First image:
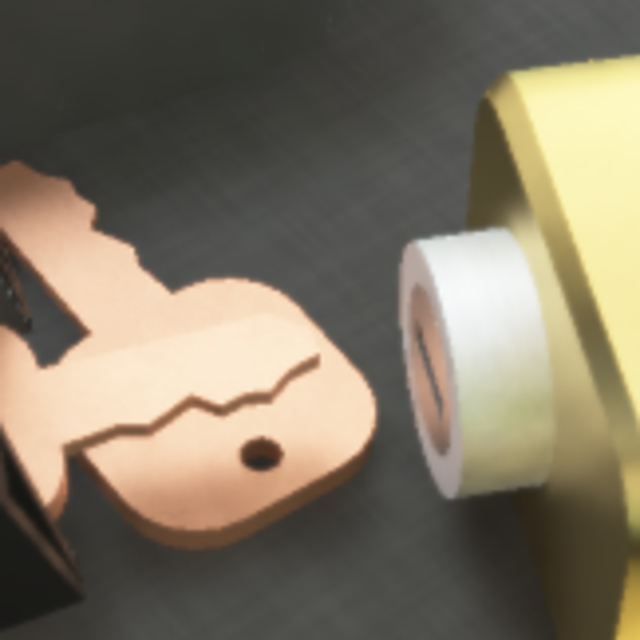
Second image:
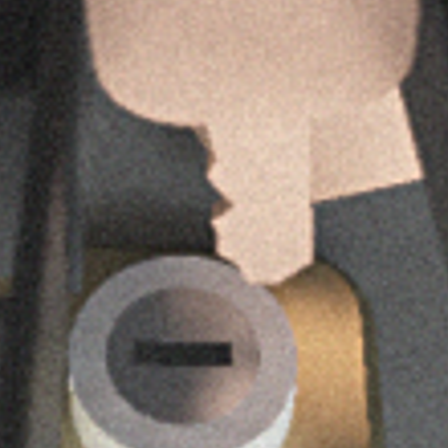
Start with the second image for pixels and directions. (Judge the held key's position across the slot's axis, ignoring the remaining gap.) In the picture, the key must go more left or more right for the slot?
More left

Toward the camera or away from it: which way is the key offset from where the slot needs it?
Away

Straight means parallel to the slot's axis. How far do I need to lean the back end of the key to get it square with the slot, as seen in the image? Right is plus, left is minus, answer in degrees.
4°

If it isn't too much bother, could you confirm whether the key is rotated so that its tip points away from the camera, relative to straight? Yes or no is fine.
No

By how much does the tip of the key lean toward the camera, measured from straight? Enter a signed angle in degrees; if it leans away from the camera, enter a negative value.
3°
